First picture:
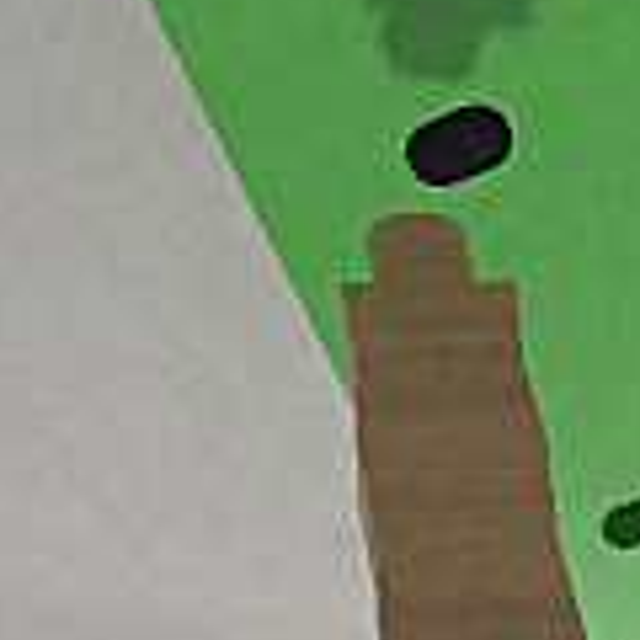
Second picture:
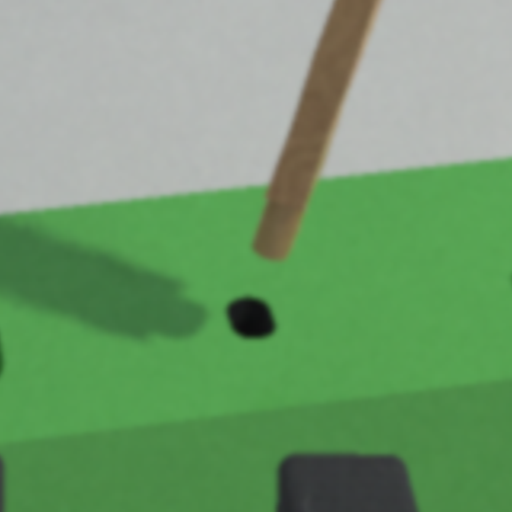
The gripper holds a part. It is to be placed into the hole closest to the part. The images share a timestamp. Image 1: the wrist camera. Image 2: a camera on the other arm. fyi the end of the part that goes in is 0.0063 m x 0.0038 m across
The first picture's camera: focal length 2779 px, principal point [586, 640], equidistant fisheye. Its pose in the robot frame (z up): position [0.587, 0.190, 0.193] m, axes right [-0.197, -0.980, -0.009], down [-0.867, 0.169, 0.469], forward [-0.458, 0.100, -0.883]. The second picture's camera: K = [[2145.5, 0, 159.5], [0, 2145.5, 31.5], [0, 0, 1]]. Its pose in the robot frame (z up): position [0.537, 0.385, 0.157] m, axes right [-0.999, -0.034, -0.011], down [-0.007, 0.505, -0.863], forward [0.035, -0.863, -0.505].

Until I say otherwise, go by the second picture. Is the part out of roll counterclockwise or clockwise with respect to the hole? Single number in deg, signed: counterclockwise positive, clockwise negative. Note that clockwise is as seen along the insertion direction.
-26
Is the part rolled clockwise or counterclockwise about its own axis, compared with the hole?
clockwise
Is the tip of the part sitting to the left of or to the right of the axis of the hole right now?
right
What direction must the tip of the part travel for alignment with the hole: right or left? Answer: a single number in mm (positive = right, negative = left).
-2.0
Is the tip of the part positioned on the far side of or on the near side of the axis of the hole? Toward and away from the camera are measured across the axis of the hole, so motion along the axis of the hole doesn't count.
near side
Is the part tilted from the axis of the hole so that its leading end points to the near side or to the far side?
near side
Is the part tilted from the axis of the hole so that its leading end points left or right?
left
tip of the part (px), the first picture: [415, 238]
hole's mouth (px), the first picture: [459, 146]
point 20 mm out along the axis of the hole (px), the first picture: [441, 250]
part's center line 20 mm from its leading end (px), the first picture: [446, 438]
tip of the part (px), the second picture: [272, 245]
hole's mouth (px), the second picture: [250, 317]
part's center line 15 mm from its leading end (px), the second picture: [317, 115]
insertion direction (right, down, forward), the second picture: [0.01, 0.86, 0.50]
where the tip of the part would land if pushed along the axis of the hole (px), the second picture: [270, 333]
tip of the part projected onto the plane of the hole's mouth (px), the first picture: [426, 181]
